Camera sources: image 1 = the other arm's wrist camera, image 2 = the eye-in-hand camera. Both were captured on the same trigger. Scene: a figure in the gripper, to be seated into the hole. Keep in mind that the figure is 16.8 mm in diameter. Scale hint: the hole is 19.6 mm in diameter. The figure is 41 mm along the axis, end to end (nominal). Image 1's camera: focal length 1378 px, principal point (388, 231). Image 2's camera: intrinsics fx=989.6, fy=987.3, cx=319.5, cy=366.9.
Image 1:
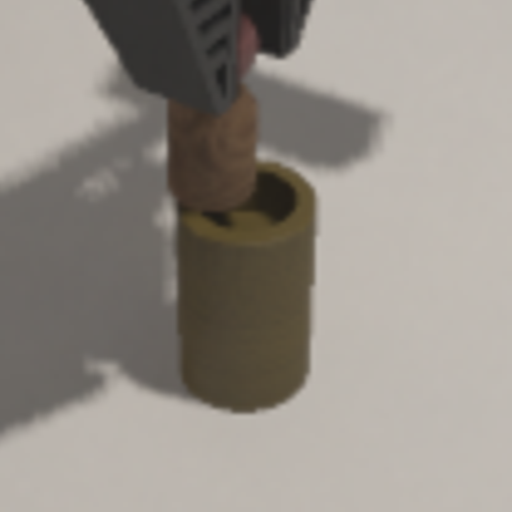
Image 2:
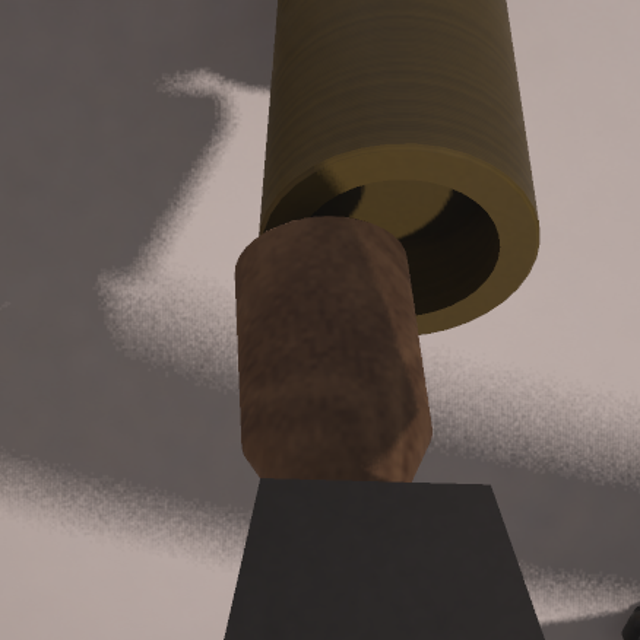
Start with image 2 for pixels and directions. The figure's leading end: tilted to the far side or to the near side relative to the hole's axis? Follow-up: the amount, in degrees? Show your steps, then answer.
If it were straight, the figure would be seen about 48° from end-on
It's seen about 54° from end-on
Its back end leans 54 - 48 = 6° to the far side, so its leading end points to the near side
So: 6° to the near side
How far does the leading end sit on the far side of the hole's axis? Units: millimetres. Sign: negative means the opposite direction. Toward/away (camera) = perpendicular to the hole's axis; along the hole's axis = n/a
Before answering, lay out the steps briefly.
Image 2: leading end at (320, 267), hole at (398, 254)
Image 1: leading end at (210, 182), hole at (246, 198)
Let g be the gap along the axis, d the offset away from image 2's camera, and s the offset to the right in image 2
s ≈ -7.5 mm
In image 2 it looks 1.0 mm out along the axis: 0.74 g + 0.67 d + 0.04 s = 1.0
In image 1 it looks 2.9 mm out along the axis: 0.79 g - 0.54 d - 0.29 s = 2.9
Solving: g = 1.3 mm, d = 0.5 mm
So: 0.5
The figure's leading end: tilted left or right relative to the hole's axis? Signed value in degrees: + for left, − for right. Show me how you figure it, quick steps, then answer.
Leading end at (320, 267)
20 mm back along its center line: (338, 453)
If it were straight, that would be at (315, 442)
The difference has a component of 22.1 px right
At about 11.58 px/mm, that's 22.1 / 11.58 = 1.9 mm
Its back end leans asin(1.9 / 20) = 5° that way, so its leading end points left
So: 5
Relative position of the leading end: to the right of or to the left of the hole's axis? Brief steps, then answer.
Leading end at (320, 267), hole at (398, 254)
Gap along the axis ≈ 1.3 mm
Pushed straight in, it lands at (321, 257)
Its miss has a component of 76.8 px left
Scale that way ≈ 10.25 px/mm
Offset = 76.8 / 10.25 = 7.5 mm
So: left
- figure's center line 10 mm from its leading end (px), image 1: (211, 144)
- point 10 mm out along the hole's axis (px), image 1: (246, 155)
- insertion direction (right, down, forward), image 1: [-0.07, 0.78, 0.62]
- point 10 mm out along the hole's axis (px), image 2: (400, 335)
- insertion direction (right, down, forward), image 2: [0.02, -0.81, 0.59]
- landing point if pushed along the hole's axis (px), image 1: (210, 188)
